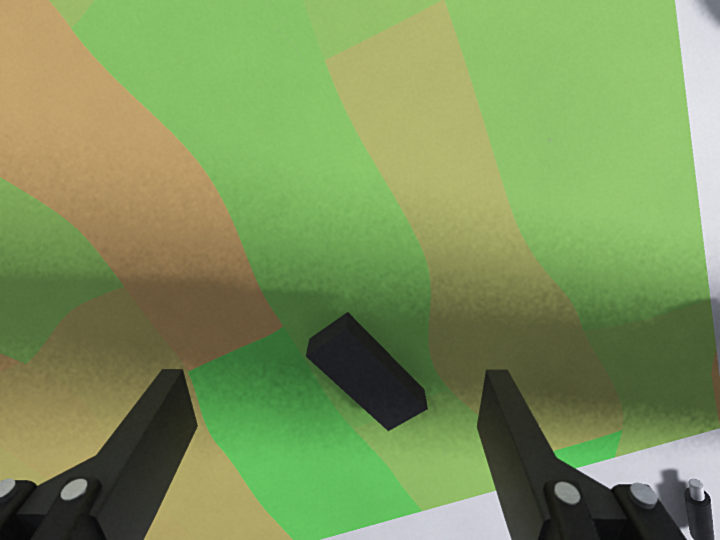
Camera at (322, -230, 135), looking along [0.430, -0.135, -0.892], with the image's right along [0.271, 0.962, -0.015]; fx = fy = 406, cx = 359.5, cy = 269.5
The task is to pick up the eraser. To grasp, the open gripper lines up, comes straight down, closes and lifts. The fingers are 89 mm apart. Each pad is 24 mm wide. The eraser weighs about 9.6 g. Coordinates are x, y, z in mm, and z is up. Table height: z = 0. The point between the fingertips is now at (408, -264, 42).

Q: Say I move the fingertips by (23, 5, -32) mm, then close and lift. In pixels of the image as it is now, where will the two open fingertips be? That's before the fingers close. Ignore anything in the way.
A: (259, 380) and (482, 380)

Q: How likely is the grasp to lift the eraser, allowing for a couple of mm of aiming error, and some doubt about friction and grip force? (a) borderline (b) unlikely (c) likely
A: a

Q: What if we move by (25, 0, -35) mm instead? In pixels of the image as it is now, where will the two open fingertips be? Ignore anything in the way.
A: (251, 381) and (468, 382)

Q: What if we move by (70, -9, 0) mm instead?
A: (250, 535) and (482, 537)

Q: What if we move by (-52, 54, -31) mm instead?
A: (315, 165) and (612, 163)

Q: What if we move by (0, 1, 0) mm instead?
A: (195, 398) and (485, 399)
